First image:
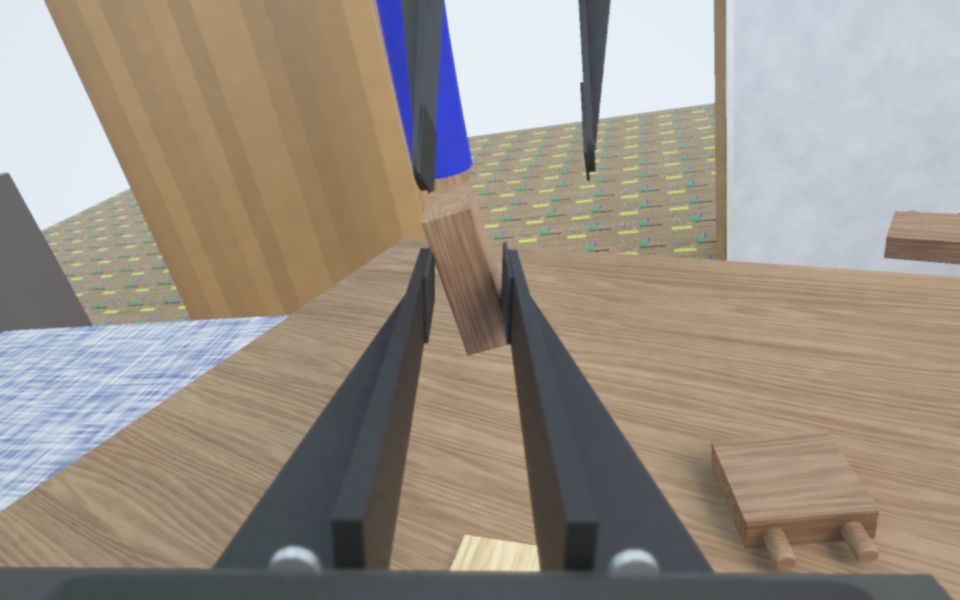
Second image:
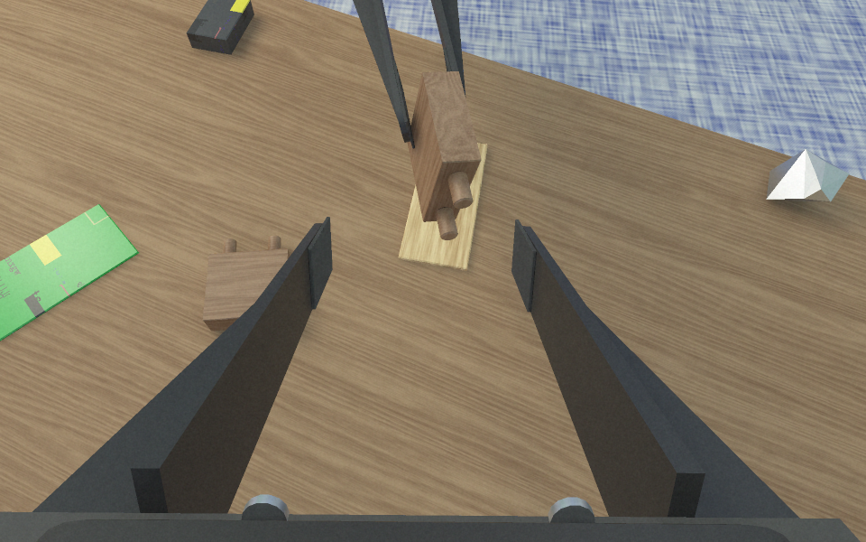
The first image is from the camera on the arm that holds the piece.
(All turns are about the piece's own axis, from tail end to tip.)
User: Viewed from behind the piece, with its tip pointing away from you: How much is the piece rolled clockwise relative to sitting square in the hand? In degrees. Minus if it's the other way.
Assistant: -18
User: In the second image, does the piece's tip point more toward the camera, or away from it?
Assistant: Toward
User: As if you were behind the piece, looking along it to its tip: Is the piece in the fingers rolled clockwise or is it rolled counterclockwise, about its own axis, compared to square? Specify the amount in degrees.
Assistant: Counterclockwise, 18 degrees
